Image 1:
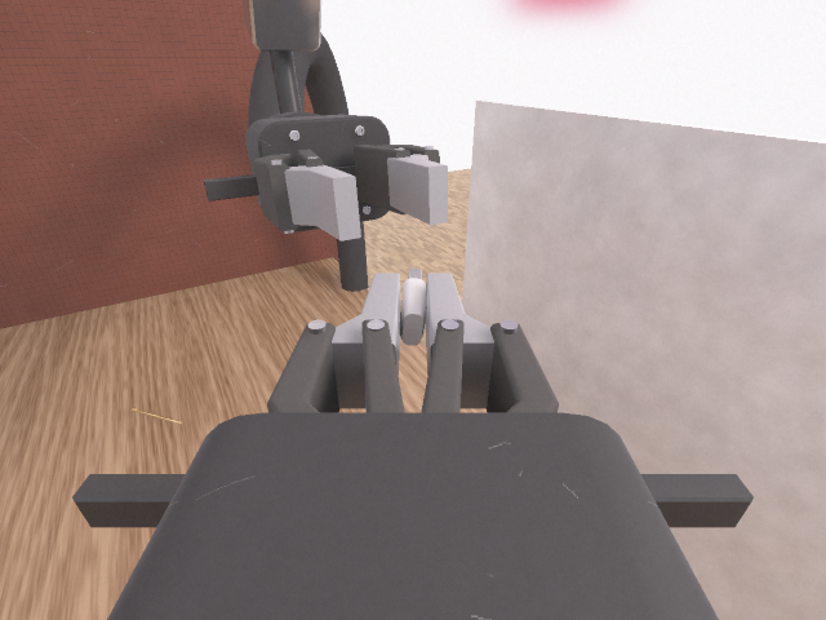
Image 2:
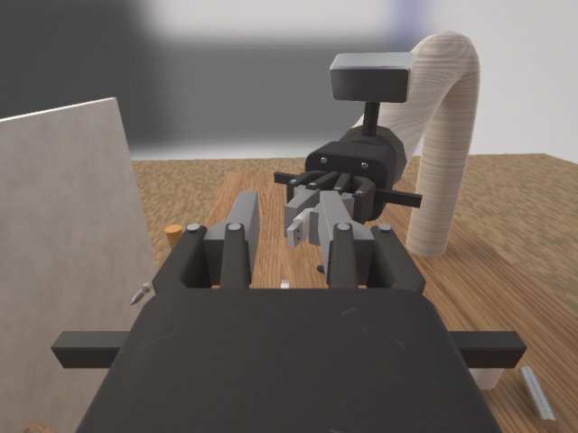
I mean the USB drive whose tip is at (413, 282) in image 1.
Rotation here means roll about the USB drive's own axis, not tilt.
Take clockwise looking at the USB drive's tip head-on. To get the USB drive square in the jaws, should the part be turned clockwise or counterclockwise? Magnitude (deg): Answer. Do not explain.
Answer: Clockwise, 5.7 deg
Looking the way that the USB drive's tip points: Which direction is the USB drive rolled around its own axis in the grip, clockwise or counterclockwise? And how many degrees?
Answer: Clockwise, 5.7 deg
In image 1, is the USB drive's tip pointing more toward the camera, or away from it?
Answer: Away
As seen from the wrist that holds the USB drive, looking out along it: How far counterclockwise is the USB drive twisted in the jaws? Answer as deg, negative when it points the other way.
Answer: -5.7
